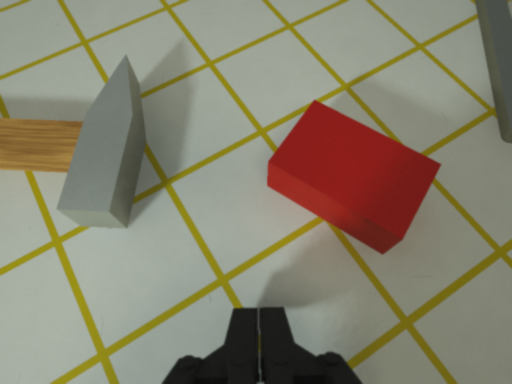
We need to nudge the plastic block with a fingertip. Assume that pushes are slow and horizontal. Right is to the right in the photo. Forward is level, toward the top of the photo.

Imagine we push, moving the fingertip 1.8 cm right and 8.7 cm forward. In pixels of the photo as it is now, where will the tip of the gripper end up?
[295, 128]

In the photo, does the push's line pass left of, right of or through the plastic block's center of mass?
Left of it

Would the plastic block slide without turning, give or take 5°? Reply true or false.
false

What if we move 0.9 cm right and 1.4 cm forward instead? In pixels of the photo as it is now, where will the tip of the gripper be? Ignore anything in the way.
[280, 281]

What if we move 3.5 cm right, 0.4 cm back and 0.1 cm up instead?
[350, 330]

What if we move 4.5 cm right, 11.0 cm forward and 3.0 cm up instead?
[360, 44]

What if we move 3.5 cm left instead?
[167, 318]

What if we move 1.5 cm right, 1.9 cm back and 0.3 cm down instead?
[300, 374]
